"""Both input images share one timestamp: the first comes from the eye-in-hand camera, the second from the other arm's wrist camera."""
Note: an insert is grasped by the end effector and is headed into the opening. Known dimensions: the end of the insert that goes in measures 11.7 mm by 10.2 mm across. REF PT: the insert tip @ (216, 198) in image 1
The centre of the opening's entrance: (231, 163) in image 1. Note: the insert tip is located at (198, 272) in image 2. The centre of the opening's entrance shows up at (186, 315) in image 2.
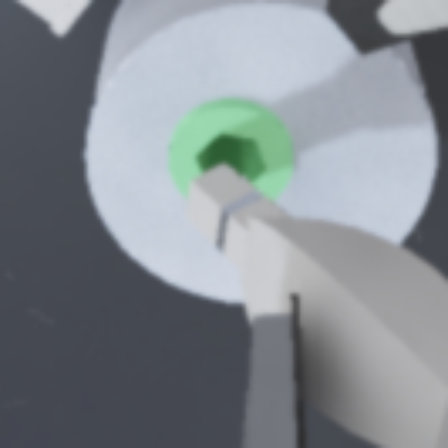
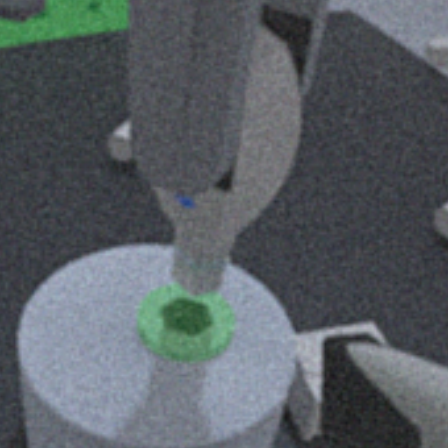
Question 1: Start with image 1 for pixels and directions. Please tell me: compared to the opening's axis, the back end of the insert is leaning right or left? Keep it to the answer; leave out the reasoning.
right

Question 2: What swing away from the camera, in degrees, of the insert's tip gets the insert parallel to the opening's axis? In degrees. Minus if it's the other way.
-14

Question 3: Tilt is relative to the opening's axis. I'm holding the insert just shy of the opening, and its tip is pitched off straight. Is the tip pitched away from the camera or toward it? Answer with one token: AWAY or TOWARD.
AWAY
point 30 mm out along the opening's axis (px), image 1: (231, 274)
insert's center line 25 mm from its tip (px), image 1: (282, 256)
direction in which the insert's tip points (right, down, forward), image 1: [-0.41, -0.41, 0.81]
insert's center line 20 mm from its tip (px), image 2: (206, 229)
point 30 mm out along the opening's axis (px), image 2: (200, 201)
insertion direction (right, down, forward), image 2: [-0.02, 0.69, 0.73]
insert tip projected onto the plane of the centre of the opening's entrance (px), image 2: (193, 310)
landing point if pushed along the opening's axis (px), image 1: (217, 161)
